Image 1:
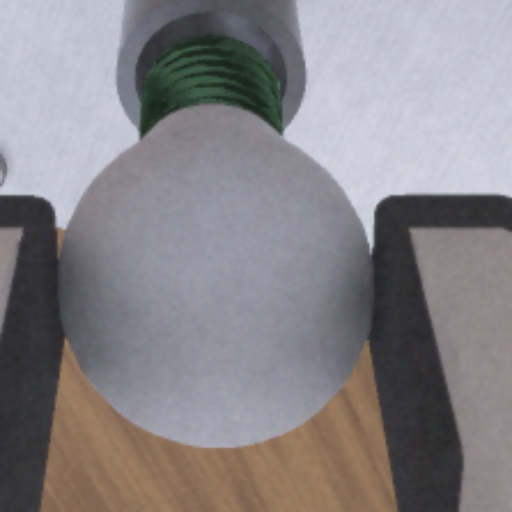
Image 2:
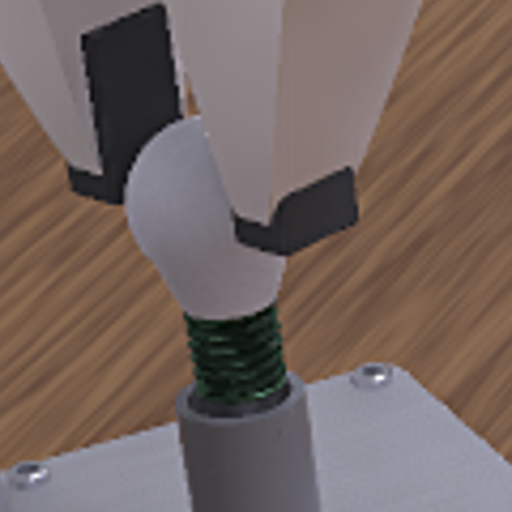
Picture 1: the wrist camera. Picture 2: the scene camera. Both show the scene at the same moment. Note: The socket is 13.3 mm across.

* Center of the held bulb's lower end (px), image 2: [242, 385]
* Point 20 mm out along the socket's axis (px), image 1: [212, 215]
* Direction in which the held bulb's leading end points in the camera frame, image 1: [0.05, -0.44, 0.90]
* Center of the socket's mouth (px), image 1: [210, 79]
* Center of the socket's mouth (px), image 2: [239, 395]
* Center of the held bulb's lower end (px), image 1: [210, 91]
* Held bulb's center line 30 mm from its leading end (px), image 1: [215, 325]
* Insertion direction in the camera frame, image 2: [0.06, 0.89, 0.44]
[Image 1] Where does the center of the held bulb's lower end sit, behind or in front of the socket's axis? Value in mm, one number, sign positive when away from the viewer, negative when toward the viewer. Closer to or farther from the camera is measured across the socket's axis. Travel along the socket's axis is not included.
0.6
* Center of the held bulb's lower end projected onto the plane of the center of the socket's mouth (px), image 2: [243, 393]
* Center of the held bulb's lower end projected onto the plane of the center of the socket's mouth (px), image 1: [210, 85]
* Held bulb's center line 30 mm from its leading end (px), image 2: [208, 167]
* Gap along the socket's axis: 1.1 mm
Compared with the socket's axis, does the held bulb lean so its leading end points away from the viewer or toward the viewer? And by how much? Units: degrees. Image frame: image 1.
0 deg
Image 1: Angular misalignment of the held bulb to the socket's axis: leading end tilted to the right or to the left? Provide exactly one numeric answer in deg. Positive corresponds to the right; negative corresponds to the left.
0
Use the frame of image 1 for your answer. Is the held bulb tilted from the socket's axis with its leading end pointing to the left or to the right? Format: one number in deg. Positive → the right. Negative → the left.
0
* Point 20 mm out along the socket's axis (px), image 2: [217, 251]
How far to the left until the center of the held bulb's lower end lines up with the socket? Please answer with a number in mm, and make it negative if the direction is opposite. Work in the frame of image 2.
0.5
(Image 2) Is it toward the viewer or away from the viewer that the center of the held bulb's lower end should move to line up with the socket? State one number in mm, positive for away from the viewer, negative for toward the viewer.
-0.4
